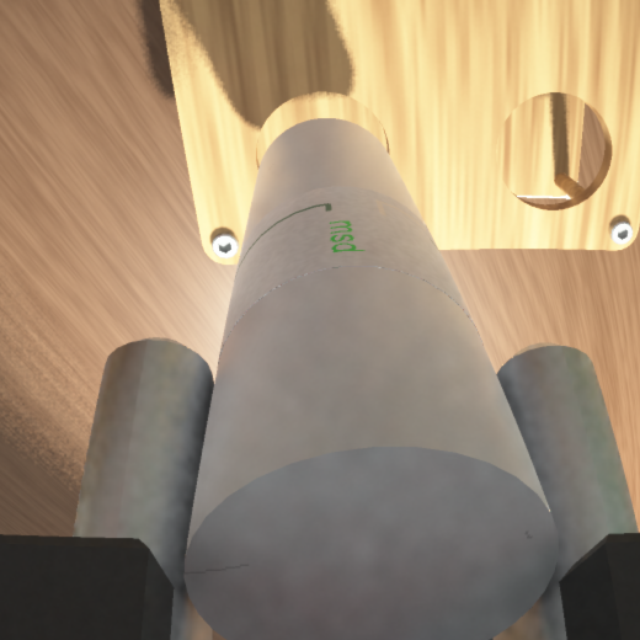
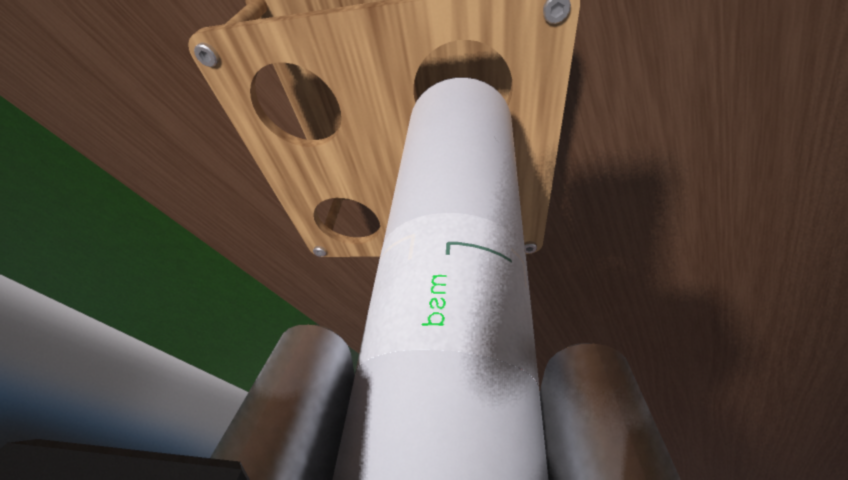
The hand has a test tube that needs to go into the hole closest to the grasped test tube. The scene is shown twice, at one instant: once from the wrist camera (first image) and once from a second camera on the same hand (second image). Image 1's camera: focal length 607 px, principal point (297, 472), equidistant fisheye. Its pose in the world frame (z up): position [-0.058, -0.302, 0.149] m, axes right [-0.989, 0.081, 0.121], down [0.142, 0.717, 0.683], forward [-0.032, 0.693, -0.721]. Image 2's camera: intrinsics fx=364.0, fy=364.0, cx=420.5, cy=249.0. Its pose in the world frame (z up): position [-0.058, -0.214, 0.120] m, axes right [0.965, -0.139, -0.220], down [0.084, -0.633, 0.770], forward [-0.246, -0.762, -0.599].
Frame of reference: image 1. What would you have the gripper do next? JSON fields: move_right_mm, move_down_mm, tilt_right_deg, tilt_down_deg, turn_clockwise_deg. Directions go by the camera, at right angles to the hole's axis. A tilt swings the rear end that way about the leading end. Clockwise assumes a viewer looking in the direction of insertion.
{"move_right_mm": 0.0, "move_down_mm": -0.7, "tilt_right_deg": 0, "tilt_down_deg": 0, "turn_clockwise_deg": 0}
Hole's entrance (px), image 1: (322, 155)
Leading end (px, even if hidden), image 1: (326, 182)
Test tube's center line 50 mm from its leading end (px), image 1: (342, 302)
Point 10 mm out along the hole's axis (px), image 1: (324, 167)
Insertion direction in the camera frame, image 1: [0.00, -0.70, 0.72]
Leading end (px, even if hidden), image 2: (460, 125)
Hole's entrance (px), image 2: (462, 92)
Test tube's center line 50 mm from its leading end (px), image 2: (450, 285)
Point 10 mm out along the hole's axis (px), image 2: (461, 110)
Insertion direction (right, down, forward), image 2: [0.10, -0.77, 0.63]
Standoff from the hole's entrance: 19 mm
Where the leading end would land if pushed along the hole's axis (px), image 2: (462, 90)
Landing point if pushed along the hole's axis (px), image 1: (322, 158)
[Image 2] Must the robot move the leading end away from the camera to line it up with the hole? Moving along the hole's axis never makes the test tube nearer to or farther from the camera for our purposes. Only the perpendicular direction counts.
Yes
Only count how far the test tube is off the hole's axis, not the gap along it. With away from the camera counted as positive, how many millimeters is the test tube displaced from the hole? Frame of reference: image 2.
-1 mm
